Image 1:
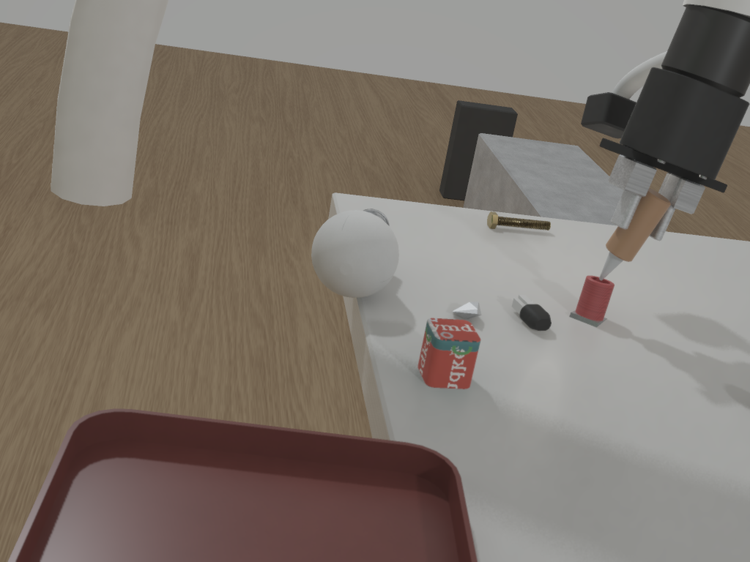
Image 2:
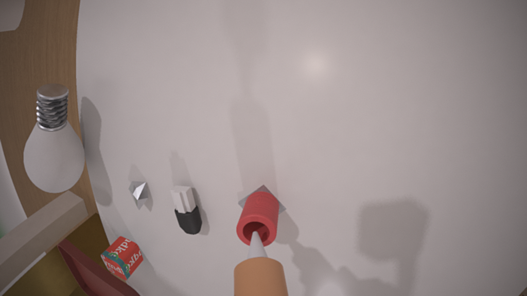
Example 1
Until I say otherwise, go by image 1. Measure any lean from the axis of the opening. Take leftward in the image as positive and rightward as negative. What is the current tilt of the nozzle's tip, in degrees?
15.6°

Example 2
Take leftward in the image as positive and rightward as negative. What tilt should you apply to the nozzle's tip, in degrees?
-15.6°

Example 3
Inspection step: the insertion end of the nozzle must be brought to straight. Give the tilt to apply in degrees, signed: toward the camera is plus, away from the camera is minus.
3.2°
